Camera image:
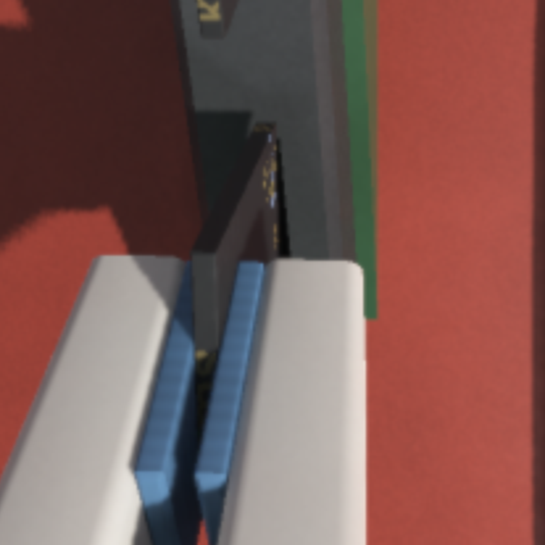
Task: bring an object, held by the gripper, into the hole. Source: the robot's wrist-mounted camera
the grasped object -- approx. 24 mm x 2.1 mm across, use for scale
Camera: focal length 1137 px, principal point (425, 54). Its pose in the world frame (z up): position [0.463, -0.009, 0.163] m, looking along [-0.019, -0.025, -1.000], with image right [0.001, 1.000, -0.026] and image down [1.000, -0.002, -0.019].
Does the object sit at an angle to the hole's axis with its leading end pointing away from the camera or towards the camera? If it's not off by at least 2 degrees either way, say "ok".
Away
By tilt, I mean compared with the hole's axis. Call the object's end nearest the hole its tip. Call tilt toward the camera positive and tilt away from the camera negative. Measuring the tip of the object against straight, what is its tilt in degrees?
-14°
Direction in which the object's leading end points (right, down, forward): [0.03, -0.27, 0.96]
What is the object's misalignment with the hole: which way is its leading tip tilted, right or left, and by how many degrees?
Right, 4 degrees
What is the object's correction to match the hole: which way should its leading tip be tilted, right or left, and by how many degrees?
Left, 4 degrees
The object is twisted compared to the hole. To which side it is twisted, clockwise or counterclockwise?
Clockwise
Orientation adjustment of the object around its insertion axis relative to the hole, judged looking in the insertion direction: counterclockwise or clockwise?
counterclockwise
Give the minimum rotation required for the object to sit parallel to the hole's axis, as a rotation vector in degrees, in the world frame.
[0, 14, 0]
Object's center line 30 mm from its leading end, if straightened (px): (219, 442)
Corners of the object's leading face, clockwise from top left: (256, 121), (276, 122), (279, 323), (260, 323)
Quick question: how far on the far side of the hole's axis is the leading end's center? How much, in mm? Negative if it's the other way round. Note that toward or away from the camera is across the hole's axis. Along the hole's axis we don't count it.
-5.3
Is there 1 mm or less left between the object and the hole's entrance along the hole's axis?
No
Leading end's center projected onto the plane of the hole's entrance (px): (276, 189)
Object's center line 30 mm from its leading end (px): (212, 372)
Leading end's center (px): (268, 225)
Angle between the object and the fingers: 22 degrees
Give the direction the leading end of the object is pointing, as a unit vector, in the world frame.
[-0.29, 0.00, -0.96]
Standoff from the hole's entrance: 6.6 mm
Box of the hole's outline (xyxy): [254, 138, 295, 305]
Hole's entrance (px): (275, 226)
